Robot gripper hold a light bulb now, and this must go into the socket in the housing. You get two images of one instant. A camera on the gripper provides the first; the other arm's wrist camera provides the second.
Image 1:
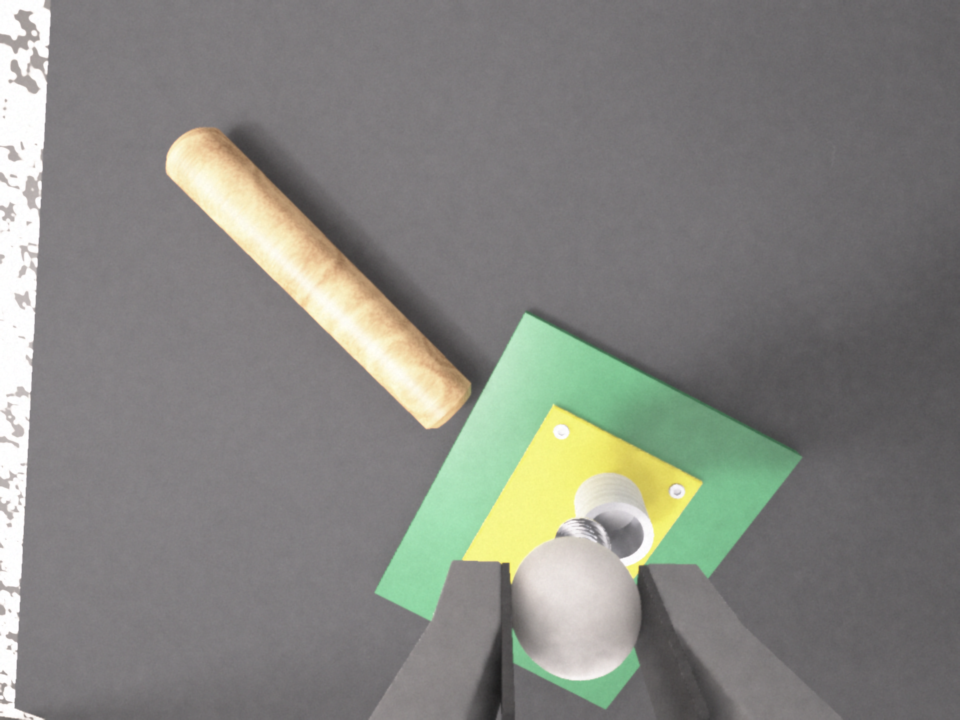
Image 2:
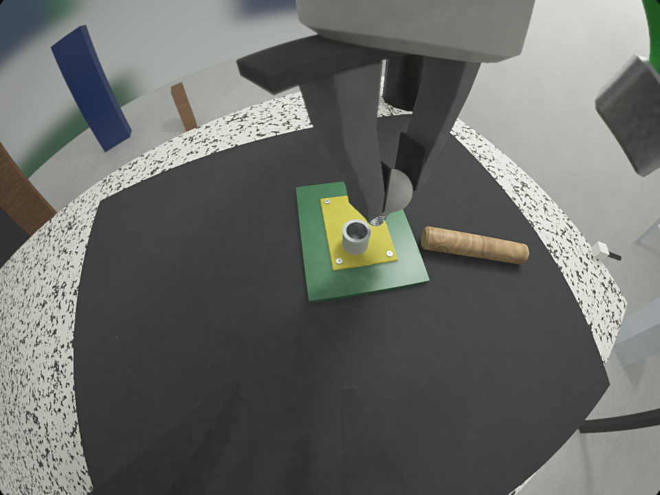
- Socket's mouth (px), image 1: (615, 535)
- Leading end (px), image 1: (582, 542)
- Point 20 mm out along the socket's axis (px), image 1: (626, 584)
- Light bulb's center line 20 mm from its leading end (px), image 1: (576, 580)
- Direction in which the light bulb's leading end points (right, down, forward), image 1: [0.24, -0.09, 0.97]
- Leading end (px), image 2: (374, 218)
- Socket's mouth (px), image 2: (356, 230)
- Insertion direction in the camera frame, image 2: [0.01, 0.53, 0.85]
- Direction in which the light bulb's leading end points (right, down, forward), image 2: [-0.20, 0.45, 0.87]
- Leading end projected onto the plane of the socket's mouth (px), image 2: (371, 228)
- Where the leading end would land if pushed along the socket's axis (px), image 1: (579, 516)
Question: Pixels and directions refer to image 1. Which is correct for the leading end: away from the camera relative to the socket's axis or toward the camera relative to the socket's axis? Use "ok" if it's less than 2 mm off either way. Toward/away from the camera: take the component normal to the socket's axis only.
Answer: Toward
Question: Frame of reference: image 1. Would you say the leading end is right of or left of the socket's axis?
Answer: Left
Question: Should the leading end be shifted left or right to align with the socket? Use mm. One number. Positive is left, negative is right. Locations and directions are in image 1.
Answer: -9
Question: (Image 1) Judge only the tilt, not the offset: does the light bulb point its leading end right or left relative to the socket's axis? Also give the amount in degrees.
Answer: 5° right
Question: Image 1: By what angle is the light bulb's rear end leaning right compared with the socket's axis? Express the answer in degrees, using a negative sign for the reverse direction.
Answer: -5
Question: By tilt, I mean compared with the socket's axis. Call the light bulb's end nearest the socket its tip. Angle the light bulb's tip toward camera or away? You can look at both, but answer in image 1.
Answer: toward
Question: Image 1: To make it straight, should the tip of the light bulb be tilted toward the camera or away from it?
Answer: The tip should be tilted 12° toward the camera.
